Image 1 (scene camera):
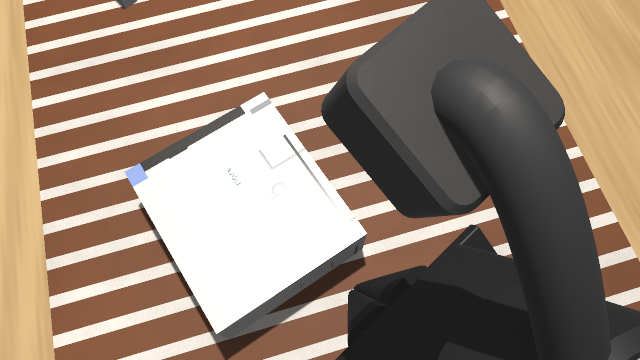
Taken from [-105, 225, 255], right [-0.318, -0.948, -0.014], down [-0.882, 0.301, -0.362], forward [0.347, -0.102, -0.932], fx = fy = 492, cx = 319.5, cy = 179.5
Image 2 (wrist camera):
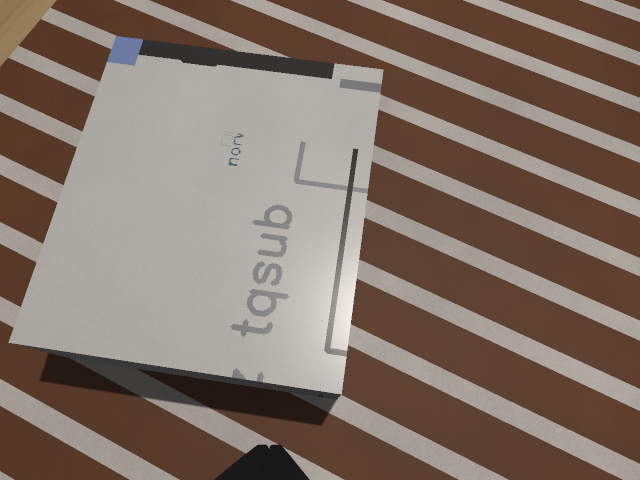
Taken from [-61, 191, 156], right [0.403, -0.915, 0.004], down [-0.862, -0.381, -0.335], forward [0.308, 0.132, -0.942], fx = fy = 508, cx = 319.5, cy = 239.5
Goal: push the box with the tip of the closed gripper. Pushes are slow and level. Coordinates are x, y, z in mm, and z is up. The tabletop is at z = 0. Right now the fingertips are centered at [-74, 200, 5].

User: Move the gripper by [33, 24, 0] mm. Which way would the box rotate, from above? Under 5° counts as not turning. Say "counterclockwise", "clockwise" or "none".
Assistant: none

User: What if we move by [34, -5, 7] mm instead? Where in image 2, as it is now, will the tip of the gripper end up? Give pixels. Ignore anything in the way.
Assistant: [336, 342]

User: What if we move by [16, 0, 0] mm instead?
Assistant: [293, 398]
